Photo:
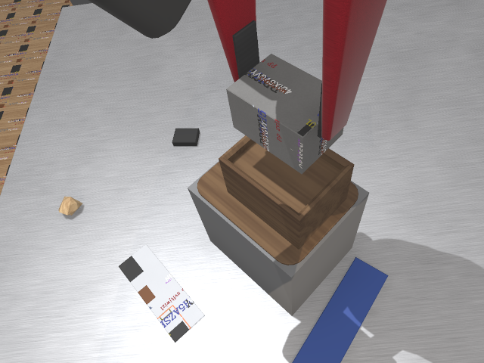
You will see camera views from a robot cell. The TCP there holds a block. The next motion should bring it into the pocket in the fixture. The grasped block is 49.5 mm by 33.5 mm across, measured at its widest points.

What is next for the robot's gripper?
It's lined up and straight, so push it straight in.
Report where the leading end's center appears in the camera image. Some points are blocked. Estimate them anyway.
(286, 131)
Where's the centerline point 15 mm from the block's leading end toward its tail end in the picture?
(286, 112)
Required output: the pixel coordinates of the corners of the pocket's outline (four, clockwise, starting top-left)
(227, 157), (272, 118), (344, 164), (298, 211)
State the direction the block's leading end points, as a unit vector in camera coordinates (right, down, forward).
[0.11, 0.54, 0.83]
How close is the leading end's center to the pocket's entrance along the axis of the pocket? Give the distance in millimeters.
25.9 mm
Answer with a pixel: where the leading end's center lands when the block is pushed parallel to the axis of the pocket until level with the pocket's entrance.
(287, 159)
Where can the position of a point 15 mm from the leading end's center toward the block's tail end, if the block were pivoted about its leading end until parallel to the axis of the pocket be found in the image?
(286, 112)
